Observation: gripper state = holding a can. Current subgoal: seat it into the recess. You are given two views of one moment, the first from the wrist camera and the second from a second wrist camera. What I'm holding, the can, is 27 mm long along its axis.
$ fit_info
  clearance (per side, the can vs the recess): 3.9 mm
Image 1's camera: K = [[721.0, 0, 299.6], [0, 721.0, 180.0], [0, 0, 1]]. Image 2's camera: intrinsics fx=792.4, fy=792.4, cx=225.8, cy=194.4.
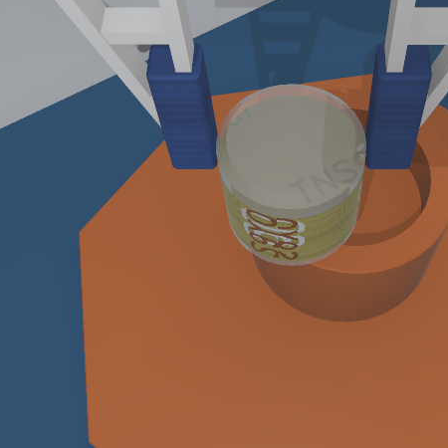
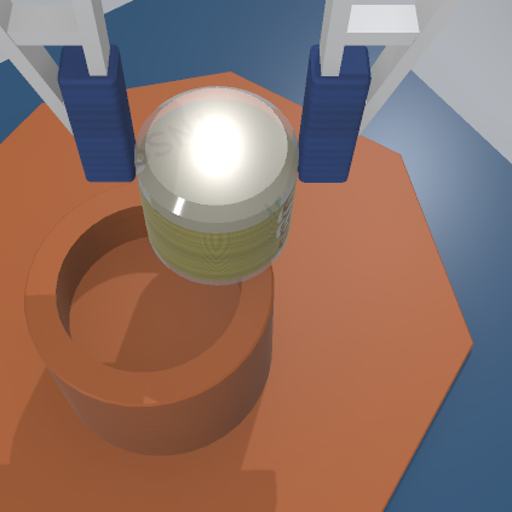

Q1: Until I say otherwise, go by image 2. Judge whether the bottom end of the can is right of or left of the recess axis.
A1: Right
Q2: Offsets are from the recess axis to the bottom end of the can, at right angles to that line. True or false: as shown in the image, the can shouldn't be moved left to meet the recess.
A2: False
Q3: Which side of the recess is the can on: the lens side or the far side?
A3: the far side
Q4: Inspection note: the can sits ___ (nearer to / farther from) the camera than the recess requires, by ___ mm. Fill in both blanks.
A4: Farther from, 8.3 mm
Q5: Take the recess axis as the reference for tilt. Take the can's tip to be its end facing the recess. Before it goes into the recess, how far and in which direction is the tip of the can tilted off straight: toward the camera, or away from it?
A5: 2° away from the camera
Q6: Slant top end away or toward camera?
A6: away
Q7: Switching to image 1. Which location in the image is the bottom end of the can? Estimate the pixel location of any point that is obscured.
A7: [292, 210]
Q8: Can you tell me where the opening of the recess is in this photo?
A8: [352, 173]
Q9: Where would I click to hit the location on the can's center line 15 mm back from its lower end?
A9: [291, 173]
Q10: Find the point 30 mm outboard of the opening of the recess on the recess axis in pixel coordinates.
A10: [367, 93]
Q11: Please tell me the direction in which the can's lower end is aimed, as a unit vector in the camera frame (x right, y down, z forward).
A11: [0.00, 0.52, 0.86]
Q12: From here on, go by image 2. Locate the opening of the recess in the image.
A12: [148, 283]
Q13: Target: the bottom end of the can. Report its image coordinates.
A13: [218, 225]
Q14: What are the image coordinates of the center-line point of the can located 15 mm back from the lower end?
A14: [217, 183]
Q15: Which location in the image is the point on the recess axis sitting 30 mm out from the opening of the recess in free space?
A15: [126, 196]
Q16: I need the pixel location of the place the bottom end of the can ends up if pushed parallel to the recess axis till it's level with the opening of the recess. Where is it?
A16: [219, 232]
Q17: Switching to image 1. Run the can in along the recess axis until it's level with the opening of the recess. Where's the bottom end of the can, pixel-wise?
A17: [292, 216]
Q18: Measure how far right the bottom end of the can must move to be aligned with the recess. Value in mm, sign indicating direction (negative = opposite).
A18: 11.8
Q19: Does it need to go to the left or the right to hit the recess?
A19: right
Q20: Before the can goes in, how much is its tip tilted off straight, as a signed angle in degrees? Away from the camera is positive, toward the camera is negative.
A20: -2°
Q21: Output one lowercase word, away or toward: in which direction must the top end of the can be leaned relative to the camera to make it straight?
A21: toward
